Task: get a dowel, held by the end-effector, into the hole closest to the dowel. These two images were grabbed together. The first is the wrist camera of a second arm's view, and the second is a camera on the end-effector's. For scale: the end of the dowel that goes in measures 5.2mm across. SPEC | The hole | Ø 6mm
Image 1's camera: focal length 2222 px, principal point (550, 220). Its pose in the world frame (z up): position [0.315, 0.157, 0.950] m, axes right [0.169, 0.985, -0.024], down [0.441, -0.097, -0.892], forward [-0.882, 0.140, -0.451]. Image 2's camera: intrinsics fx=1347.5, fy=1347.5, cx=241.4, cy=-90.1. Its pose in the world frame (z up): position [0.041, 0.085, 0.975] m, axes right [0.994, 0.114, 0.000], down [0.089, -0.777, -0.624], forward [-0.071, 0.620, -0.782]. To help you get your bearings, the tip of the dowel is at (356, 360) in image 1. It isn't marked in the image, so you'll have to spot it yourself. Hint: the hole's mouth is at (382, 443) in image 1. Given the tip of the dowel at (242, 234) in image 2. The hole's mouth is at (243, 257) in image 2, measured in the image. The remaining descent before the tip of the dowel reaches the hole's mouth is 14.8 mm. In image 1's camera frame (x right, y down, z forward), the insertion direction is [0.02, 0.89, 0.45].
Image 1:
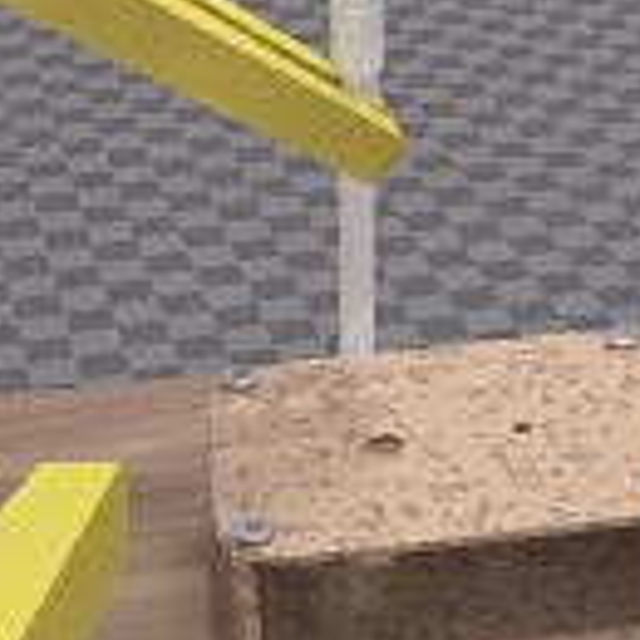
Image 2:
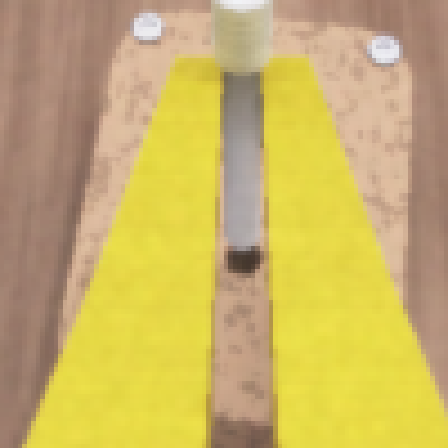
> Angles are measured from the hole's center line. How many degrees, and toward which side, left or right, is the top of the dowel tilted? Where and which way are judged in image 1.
4 degrees, right
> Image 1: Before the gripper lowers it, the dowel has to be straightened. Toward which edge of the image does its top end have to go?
Left
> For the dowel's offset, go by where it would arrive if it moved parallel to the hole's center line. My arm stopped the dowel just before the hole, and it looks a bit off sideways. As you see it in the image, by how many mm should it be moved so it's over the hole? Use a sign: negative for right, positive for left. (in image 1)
-2.9 mm
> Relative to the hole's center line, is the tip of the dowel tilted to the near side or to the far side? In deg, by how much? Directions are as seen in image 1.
near side, 1 degree
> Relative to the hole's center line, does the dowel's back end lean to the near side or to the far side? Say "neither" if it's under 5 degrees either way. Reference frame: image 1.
neither
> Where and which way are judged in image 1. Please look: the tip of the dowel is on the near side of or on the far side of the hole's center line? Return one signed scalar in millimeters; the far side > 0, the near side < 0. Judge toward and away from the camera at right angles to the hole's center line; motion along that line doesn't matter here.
-0.3
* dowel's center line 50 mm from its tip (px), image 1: (357, 43)
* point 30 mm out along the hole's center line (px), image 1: (370, 267)
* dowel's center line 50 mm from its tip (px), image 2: (241, 33)
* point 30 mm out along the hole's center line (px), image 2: (243, 169)
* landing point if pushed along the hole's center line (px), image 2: (242, 274)
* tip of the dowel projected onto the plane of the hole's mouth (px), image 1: (362, 446)
